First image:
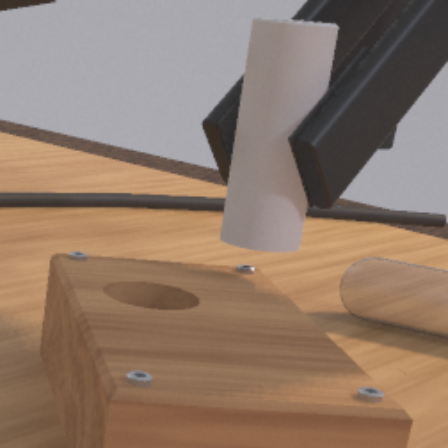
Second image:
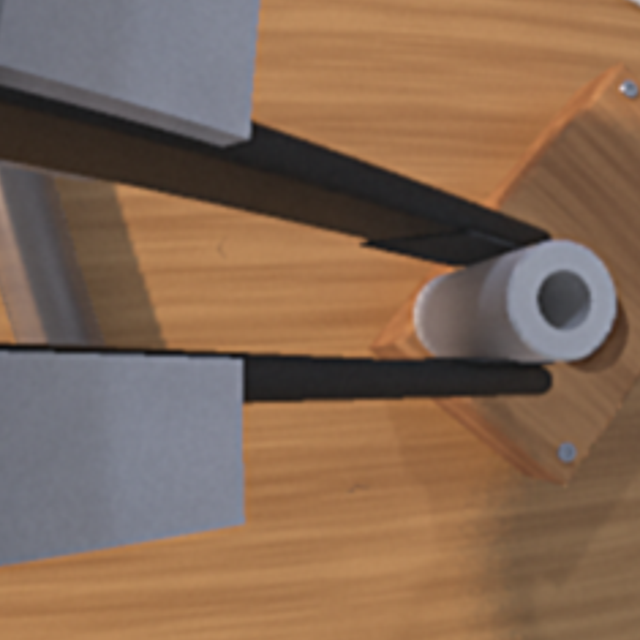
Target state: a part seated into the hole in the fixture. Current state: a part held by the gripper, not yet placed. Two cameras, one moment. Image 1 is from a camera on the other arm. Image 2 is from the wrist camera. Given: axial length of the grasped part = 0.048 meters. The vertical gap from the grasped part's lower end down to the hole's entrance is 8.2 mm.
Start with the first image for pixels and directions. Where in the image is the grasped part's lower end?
(259, 242)
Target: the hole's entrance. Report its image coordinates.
(151, 295)
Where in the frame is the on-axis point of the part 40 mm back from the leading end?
(289, 59)
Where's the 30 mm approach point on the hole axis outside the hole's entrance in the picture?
(172, 151)
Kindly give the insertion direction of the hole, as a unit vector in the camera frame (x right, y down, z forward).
[-0.09, 0.93, 0.35]
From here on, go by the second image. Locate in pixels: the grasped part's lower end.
(456, 316)
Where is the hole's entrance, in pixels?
(590, 328)
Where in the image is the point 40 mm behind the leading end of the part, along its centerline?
(541, 303)
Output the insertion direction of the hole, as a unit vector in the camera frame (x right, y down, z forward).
[-0.38, 0.00, 0.93]
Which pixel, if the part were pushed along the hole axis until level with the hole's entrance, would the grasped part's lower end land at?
(443, 319)
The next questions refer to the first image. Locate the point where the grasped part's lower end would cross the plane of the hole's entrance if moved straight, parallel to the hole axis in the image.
(253, 277)
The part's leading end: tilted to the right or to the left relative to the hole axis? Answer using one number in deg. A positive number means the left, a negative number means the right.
-1
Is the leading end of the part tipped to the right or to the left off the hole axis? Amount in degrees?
right, 1°
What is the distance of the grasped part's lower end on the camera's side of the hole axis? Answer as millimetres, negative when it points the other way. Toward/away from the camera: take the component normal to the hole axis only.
-27.3
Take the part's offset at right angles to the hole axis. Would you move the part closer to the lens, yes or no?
Yes
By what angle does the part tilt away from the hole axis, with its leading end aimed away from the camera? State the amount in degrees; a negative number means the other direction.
-1
